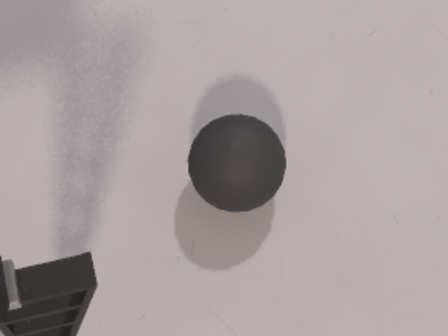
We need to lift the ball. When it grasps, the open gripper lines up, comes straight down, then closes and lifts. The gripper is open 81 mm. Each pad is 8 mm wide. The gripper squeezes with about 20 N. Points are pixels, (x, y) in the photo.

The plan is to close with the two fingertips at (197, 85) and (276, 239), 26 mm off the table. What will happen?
It's held firmly, and lifts cleanly.
